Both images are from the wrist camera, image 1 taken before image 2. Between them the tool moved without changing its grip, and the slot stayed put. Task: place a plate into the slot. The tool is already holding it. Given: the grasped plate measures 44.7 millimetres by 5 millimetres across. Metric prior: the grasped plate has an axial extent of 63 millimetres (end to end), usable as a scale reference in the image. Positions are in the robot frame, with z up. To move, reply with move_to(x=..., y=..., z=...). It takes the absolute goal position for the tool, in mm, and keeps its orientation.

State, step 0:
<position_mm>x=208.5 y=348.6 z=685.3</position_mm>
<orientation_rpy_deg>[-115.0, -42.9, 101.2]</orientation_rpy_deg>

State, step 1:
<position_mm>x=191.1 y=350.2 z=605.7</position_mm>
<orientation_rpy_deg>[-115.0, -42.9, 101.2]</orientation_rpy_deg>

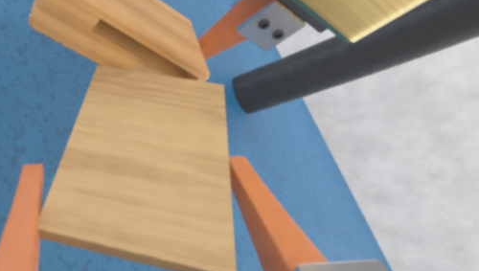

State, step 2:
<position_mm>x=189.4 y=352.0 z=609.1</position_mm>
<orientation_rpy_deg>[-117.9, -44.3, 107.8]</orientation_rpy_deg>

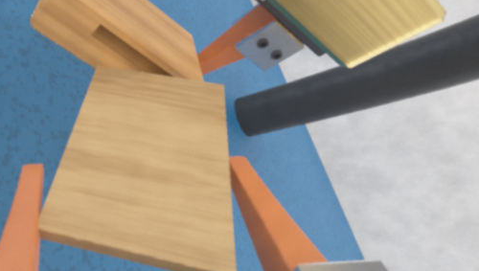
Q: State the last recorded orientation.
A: [-117.9, -44.3, 107.8]

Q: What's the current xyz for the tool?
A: x=189.4 y=352.0 z=609.1
